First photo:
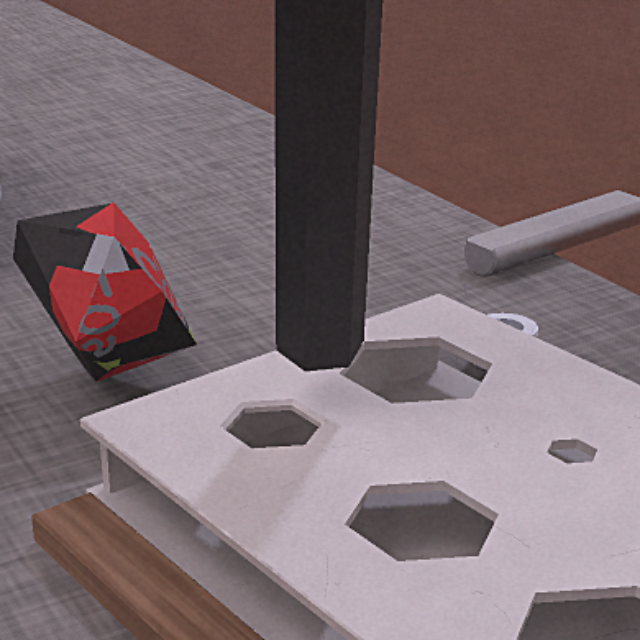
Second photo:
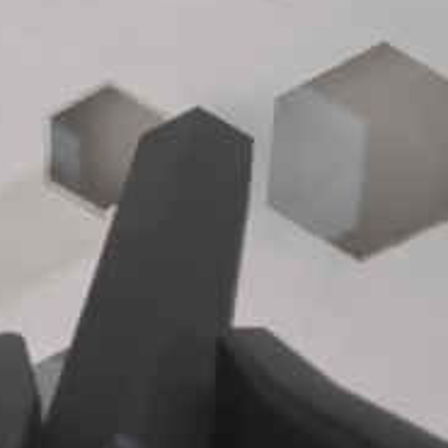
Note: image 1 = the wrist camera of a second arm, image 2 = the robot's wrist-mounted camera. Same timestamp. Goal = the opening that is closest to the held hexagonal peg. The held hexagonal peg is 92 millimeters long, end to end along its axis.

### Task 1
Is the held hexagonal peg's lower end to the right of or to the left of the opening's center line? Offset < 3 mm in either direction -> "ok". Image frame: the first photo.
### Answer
right
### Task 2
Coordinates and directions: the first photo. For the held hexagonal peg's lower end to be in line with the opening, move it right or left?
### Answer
left
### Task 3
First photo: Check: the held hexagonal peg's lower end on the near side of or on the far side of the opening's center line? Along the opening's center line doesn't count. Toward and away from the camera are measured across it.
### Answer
far side
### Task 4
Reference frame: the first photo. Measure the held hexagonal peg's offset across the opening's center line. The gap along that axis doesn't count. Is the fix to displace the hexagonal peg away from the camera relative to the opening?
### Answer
No
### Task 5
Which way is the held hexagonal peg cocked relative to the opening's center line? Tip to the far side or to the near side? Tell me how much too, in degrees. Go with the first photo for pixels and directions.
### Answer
10.6 degrees to the far side
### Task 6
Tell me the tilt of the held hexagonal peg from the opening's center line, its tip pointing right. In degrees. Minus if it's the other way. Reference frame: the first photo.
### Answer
0.4
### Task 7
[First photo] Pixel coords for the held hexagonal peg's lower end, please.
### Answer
[319, 348]
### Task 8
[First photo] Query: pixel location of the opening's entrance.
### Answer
[273, 422]
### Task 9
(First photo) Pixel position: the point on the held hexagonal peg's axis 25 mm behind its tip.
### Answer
[322, 248]
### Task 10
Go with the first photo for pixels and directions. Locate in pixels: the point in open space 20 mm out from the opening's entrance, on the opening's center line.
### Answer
[273, 339]
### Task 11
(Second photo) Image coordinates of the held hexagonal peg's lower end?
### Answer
[196, 164]
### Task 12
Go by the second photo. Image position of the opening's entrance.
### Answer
[106, 151]
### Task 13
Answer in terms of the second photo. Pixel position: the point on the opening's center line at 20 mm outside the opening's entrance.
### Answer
[104, 182]
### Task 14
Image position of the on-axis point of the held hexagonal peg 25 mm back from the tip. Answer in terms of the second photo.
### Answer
[180, 232]
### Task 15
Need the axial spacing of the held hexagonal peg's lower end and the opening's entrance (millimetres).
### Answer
13.3
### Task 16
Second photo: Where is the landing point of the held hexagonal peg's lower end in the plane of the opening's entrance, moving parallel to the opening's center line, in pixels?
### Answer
[192, 144]
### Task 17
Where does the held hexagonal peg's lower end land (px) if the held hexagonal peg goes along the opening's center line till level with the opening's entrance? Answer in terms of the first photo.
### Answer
[318, 402]
